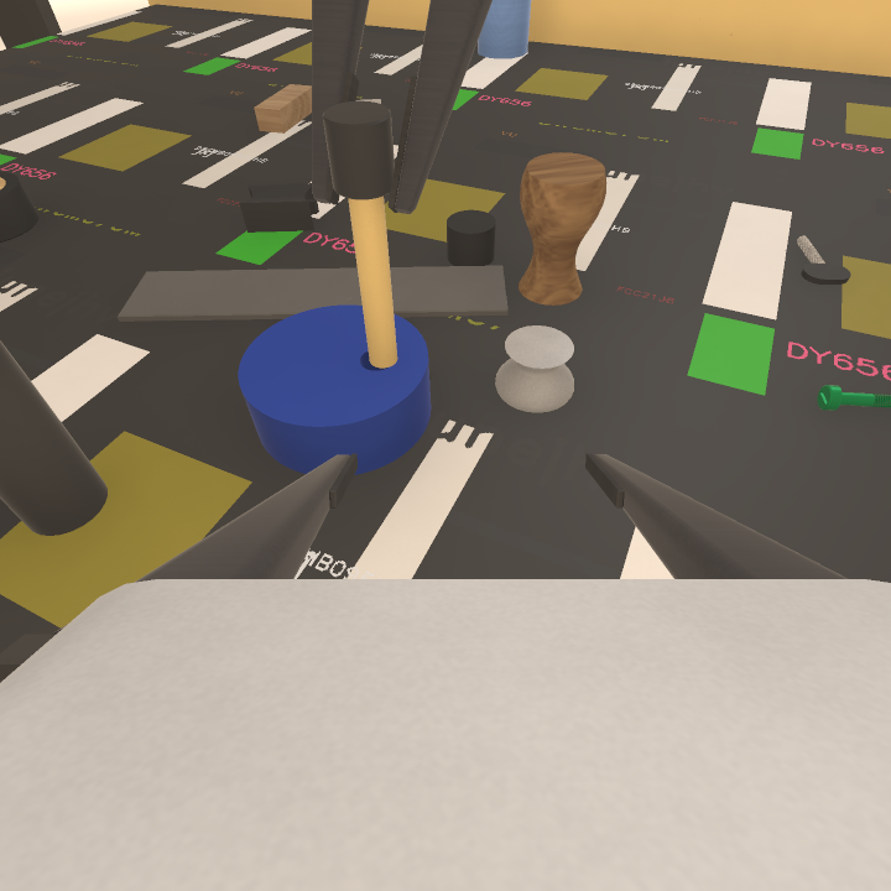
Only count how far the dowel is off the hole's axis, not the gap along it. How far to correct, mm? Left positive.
2.2 mm
